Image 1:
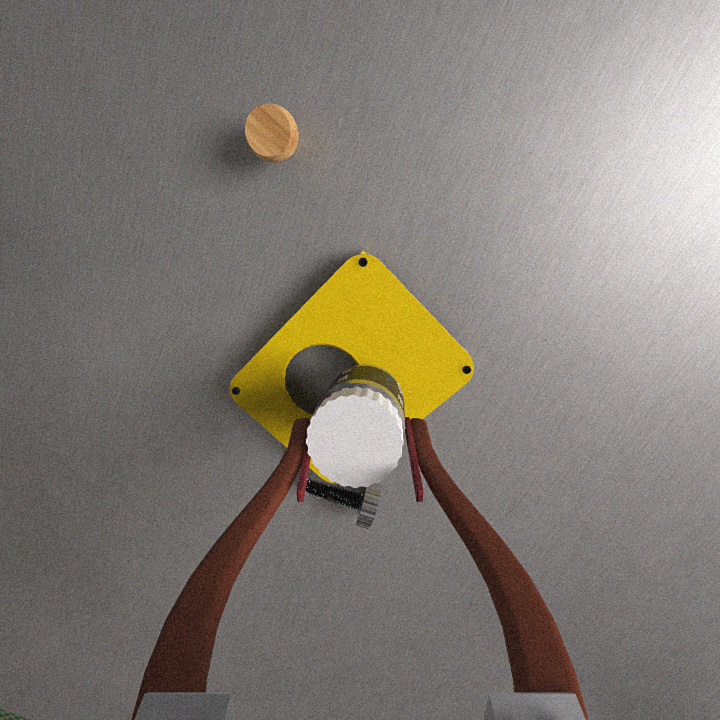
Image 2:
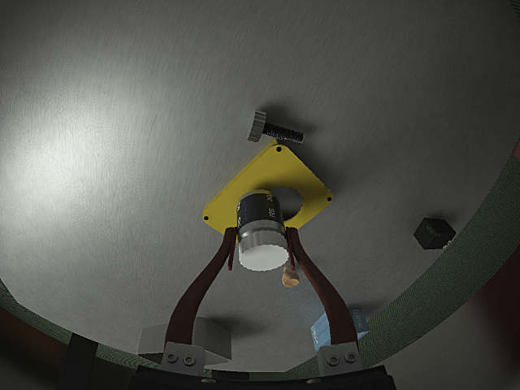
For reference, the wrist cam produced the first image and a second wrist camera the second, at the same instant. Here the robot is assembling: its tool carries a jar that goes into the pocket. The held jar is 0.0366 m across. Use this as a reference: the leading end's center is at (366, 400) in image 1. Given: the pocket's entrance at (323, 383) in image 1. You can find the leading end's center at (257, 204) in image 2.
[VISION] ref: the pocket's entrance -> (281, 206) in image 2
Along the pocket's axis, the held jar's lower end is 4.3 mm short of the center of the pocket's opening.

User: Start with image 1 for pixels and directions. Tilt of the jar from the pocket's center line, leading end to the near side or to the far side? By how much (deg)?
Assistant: far side, 8°
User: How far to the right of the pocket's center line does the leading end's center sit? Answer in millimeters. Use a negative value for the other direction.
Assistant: 22.5
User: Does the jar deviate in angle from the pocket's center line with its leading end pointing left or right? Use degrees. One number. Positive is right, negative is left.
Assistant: 3
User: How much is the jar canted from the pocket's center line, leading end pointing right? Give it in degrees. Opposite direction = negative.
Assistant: 3
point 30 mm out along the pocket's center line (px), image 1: (311, 410)
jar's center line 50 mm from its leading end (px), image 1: (355, 437)
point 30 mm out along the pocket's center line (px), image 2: (287, 228)
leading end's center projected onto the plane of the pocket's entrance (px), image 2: (257, 201)
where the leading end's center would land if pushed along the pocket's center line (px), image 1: (366, 396)
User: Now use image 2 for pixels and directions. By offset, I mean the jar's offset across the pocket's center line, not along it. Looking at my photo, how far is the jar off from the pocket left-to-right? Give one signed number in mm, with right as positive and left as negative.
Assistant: -20.2 mm
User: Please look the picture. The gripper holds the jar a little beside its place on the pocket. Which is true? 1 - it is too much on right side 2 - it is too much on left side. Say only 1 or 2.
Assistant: 2
